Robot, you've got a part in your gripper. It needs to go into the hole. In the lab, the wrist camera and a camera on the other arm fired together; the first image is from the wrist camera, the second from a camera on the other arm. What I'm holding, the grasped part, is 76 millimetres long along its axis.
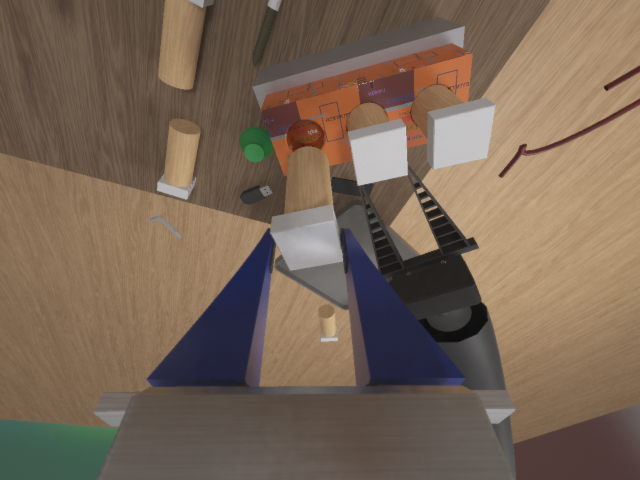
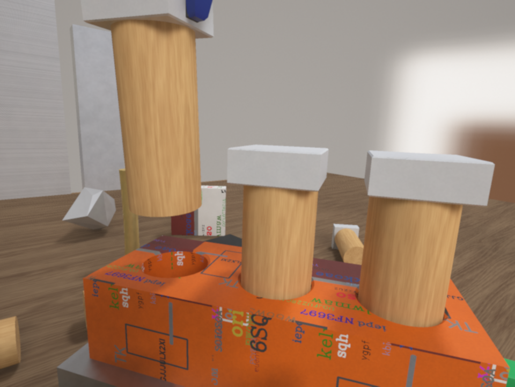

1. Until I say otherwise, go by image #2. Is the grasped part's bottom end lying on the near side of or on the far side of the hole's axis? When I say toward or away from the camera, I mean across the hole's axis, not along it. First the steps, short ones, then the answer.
Image #2: leading end at (166, 205), hole at (175, 261)
Image #1: leading end at (308, 165), hole at (305, 139)
Let g be the gap along the axis, d the offset away from image #2's camera, and s the offset to the right in image #2
s ≈ -3.1 mm
In image #2 it looks 22.5 mm out along the axis: 0.91 g + 0.4 d = 22.5
In image #1 it looks 16.7 mm out along the axis: 0.41 g - 0.6 d - 0.69 s = 16.7
Solving: g = 27.2 mm, d = -5.7 mm
Final answer: Near side
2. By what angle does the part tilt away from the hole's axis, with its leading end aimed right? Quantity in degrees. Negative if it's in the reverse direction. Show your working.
Leading end at (166, 205)
50 mm back along its center line: (157, 72)
If it were straight, that would be at (163, 74)
The difference has a component of 5.9 px left
At about 2.87 px/mm, that's 5.9 / 2.87 = 2.1 mm
Its rear end leans asin(2.1 / 50) = 2° that way, so its leading end points right
Final answer: +2
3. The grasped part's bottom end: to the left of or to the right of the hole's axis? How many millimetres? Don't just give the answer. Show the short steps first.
Leading end at (166, 205), hole at (175, 261)
Gap along the axis ≈ 27.2 mm
Pushed straight in, it lands at (168, 268)
Its miss has a component of 7.5 px left
Scale that way ≈ 2.41 px/mm
Offset = 7.5 / 2.41 = 3.1 mm
Final answer: Left, 3.1 mm
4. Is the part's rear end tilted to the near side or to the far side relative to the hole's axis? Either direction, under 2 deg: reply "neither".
Near side
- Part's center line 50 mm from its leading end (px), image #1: (309, 213)
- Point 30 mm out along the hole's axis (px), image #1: (305, 158)
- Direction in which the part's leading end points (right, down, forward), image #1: [-0.03, -0.72, 0.69]
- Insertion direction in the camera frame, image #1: [-0.02, -0.67, 0.74]
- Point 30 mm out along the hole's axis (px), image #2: (174, 195)
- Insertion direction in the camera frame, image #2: [-0.04, 0.98, 0.20]
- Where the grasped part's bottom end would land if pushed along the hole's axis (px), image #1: (308, 147)
